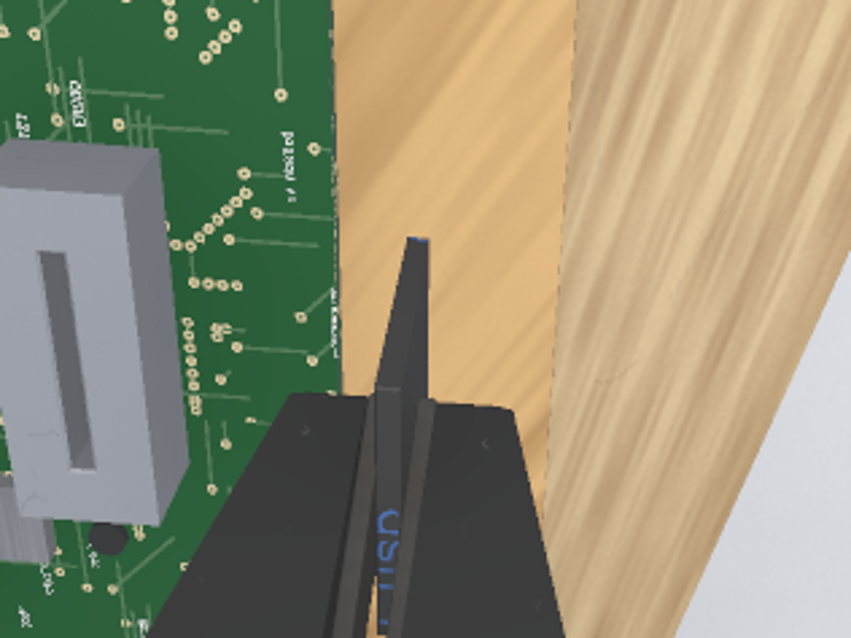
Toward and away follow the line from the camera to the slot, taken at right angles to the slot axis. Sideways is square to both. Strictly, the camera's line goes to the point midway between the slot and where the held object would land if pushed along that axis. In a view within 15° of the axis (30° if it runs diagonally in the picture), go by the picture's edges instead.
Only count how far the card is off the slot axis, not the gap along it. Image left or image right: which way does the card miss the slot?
Image right

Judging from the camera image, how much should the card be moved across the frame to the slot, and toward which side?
30.3 mm toward the left

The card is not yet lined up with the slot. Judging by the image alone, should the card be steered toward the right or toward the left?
Toward the left

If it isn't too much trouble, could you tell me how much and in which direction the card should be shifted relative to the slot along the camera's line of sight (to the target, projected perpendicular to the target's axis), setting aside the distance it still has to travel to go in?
19.6 mm away from the camera

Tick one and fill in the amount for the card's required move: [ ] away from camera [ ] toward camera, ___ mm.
Away from camera, 19.6 mm
